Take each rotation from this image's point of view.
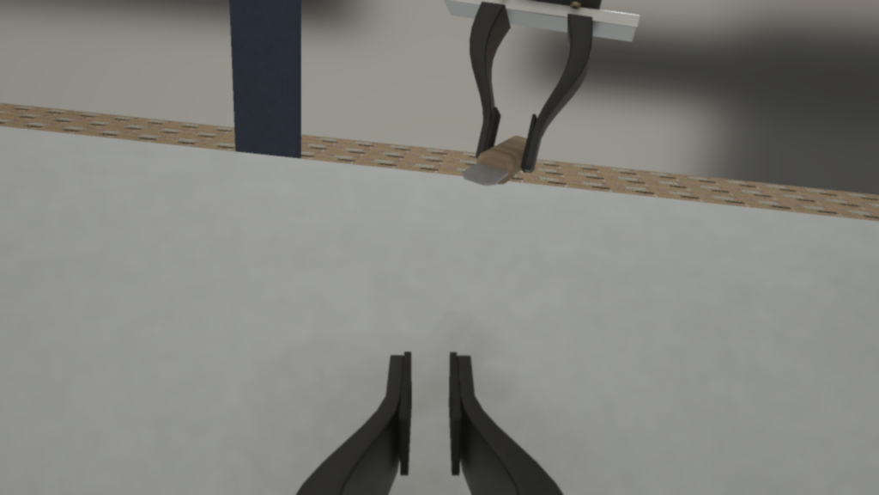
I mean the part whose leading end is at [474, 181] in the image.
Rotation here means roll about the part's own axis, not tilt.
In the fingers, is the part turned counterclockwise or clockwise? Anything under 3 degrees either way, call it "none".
clockwise
